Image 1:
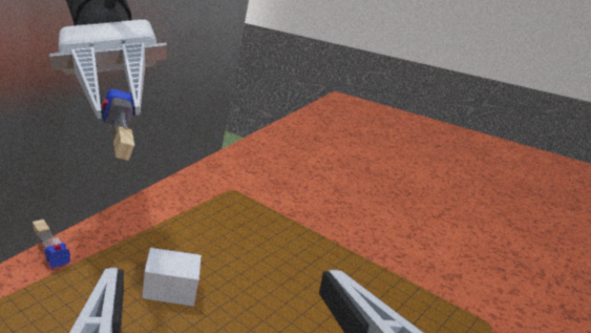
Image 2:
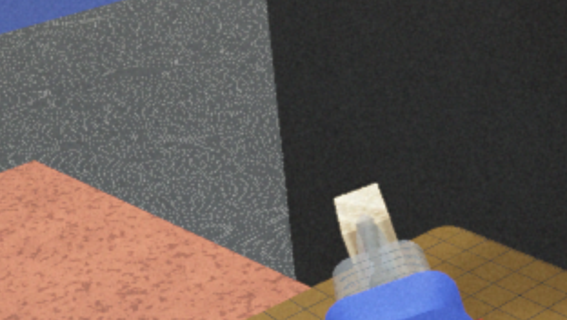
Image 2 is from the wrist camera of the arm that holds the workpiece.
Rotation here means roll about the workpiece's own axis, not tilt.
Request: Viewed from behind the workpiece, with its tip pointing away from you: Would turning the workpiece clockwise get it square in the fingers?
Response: Yes
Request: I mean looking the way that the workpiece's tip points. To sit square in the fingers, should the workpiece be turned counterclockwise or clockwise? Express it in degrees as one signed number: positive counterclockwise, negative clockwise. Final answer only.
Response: -22
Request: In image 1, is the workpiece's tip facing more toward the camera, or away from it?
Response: Toward
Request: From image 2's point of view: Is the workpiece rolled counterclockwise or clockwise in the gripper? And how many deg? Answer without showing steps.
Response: Counterclockwise, 22°
